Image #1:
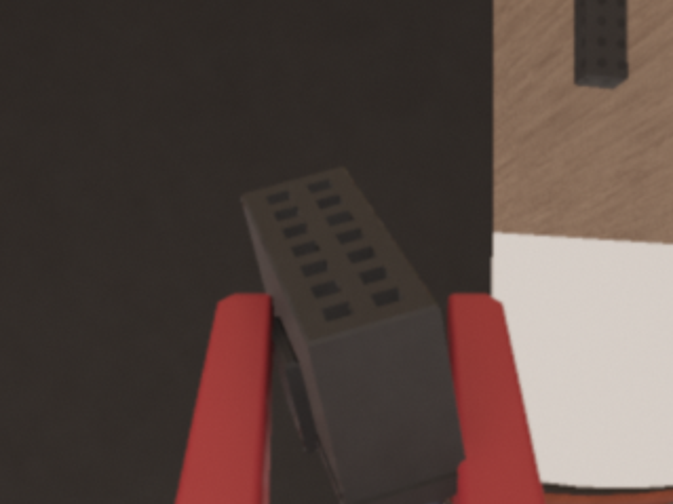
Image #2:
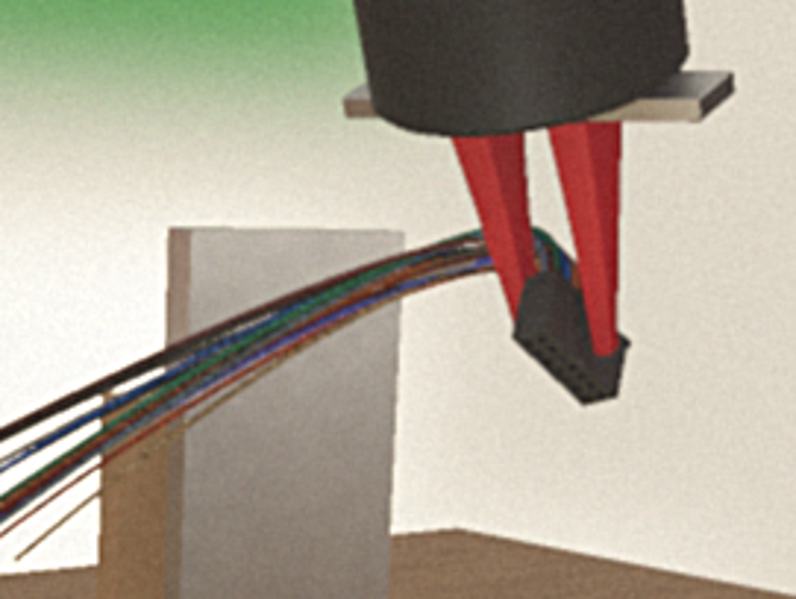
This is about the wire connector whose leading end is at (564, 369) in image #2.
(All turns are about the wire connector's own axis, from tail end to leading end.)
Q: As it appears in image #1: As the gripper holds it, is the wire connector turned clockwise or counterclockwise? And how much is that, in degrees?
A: 14° counterclockwise
